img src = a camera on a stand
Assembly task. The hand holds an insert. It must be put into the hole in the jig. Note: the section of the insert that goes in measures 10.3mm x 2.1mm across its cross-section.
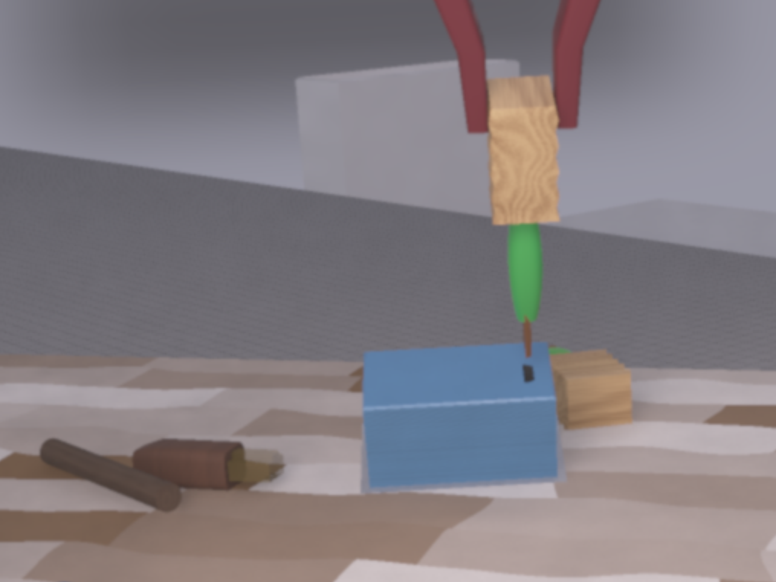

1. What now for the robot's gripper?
It's lined up and straight, so guide it straight in.

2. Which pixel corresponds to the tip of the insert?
(527, 350)

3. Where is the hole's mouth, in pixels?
(528, 373)

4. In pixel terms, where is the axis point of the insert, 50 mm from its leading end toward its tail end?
(523, 209)

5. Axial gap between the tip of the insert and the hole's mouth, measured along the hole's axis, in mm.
8.7 mm

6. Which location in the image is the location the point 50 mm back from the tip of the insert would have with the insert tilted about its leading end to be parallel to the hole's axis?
(523, 209)

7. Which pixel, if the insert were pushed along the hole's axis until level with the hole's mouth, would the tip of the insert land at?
(528, 373)

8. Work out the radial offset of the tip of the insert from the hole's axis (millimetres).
0.0 mm
